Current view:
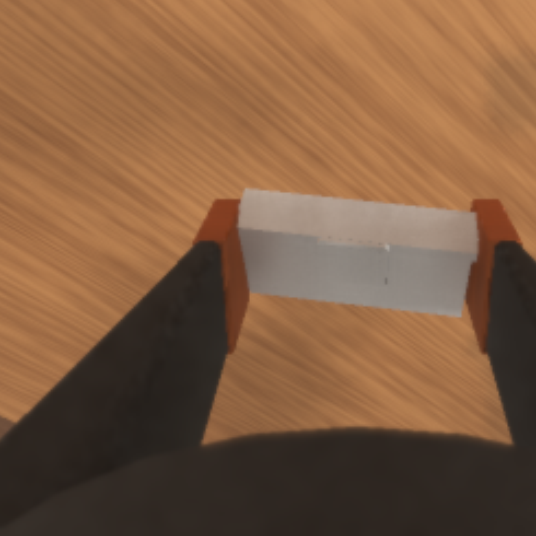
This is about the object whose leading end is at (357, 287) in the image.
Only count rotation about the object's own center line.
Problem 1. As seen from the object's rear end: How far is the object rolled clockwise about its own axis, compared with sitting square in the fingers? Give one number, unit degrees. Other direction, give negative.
8

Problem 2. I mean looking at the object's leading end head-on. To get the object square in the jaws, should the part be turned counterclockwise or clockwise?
clockwise

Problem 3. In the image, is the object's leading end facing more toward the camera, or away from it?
away

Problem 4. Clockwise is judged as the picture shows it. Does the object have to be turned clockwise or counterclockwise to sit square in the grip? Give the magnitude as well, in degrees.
8° counterclockwise
